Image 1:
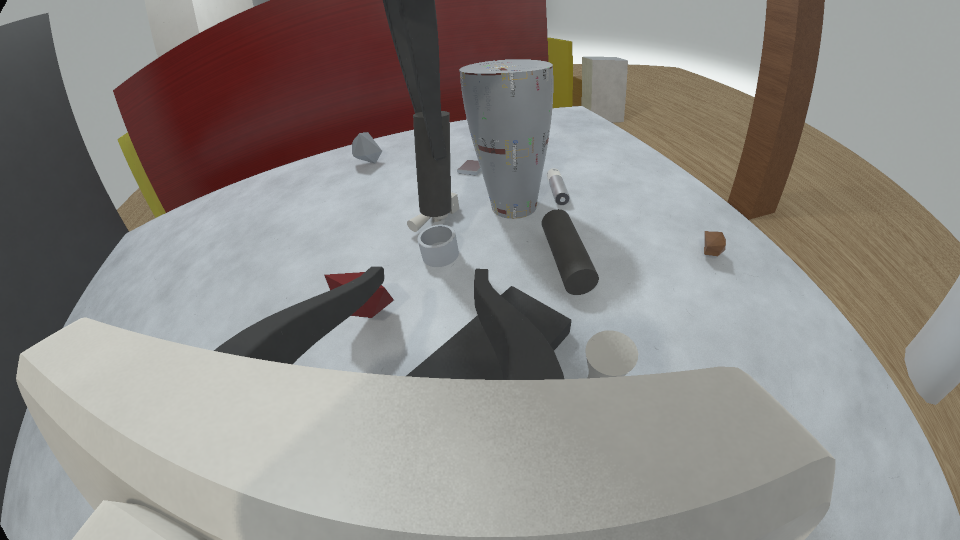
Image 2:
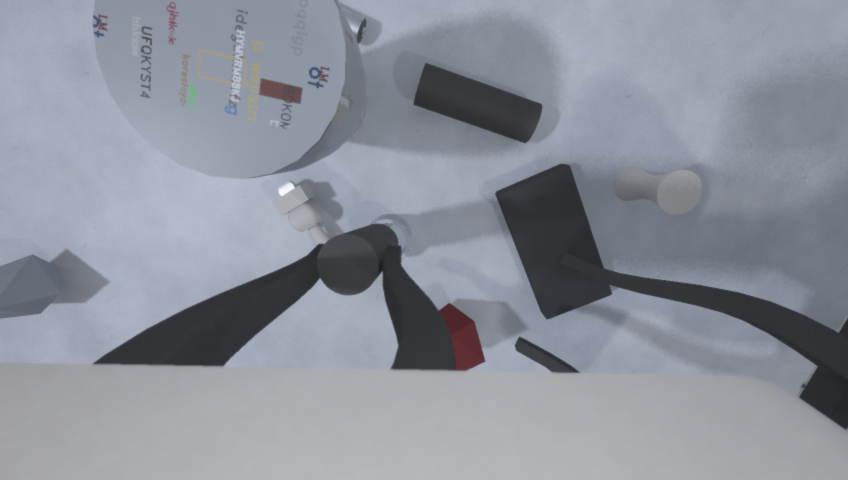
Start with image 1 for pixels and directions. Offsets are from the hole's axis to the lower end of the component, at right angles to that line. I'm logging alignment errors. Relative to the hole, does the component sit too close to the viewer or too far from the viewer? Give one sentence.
It sits too far from the viewer.
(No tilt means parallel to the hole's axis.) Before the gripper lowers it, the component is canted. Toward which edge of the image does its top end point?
Right
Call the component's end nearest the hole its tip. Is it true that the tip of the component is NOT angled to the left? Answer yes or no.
no
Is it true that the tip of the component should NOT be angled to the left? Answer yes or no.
yes
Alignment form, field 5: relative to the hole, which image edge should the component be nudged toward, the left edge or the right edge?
Left edge
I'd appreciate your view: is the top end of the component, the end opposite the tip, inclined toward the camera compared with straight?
No
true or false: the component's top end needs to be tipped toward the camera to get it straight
true
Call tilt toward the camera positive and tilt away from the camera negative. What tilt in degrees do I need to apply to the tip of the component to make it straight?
-3.4°
